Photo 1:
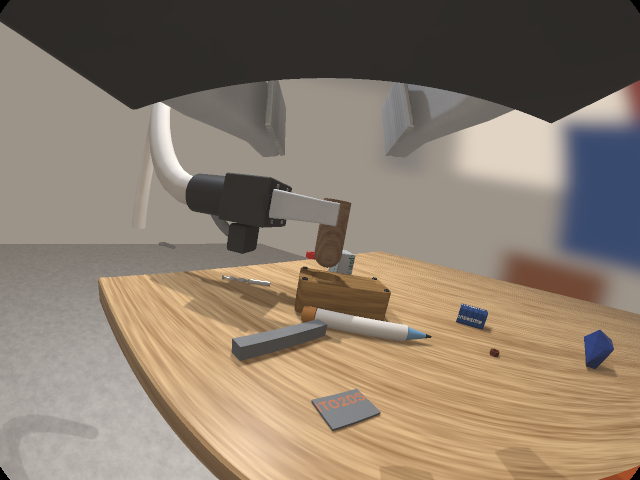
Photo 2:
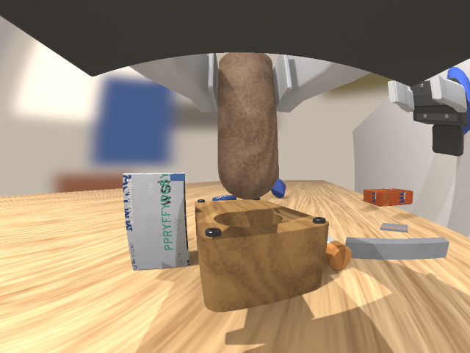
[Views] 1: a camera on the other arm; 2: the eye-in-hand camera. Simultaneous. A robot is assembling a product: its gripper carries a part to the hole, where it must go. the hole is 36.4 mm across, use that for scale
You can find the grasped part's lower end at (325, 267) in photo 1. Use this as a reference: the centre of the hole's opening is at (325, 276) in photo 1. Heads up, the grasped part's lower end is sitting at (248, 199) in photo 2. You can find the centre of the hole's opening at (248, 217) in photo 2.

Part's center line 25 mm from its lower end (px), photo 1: (329, 245)
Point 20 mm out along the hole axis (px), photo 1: (328, 259)
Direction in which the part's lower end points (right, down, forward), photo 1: [-0.18, 0.98, 0.10]
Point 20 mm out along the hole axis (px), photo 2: (248, 179)
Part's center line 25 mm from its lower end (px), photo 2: (248, 149)
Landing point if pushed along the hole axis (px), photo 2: (248, 218)
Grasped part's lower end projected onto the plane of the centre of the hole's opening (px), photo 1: (323, 275)
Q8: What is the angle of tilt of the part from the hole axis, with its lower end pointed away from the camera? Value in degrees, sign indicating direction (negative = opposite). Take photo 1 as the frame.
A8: 0
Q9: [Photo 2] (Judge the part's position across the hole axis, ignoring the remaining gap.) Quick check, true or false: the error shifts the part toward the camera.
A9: True
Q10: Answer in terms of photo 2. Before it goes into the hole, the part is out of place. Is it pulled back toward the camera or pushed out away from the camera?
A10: Pulled back
